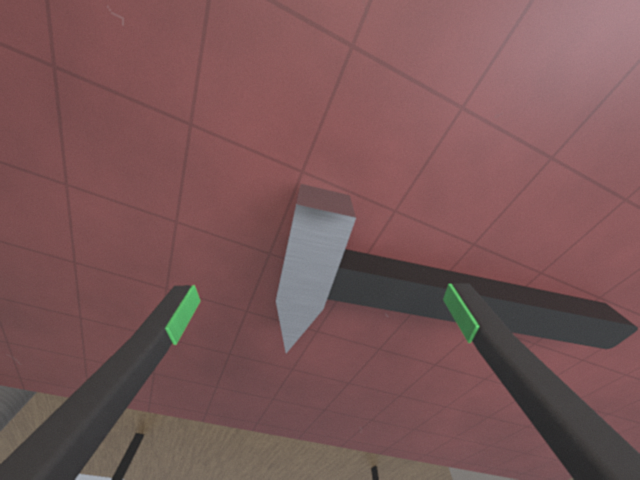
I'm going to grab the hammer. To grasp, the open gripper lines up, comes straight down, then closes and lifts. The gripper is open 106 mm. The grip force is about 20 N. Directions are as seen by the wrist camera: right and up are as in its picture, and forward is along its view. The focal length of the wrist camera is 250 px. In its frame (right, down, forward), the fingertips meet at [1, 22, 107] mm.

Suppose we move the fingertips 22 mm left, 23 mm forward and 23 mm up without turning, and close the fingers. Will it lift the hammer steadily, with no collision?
Yes

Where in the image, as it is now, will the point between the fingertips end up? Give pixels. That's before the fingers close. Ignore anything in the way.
[279, 239]

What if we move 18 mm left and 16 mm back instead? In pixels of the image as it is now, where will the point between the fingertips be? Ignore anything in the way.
[271, 301]

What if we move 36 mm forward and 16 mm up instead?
[321, 251]

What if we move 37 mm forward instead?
[321, 279]
